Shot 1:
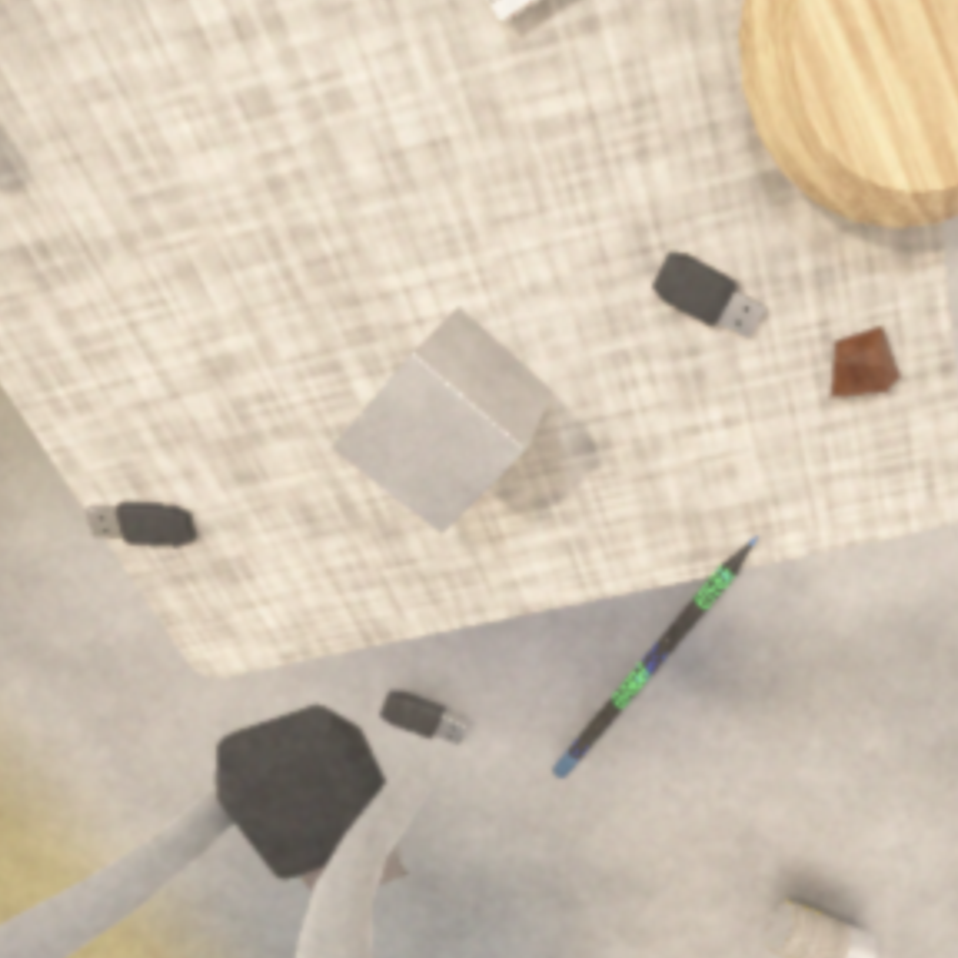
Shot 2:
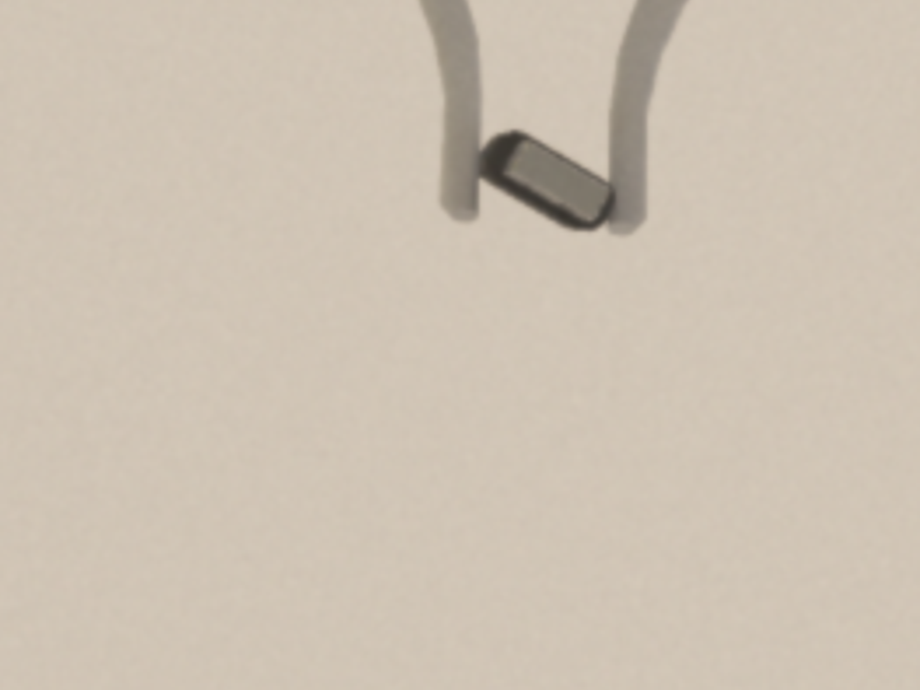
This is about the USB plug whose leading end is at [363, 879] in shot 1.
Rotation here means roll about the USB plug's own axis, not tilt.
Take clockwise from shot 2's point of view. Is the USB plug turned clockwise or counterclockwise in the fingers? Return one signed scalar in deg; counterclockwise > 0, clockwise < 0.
-25

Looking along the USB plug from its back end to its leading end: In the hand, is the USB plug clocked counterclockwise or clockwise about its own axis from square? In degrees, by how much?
counterclockwise, 25°

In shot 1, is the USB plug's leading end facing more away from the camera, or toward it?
away

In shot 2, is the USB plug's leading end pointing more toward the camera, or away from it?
toward
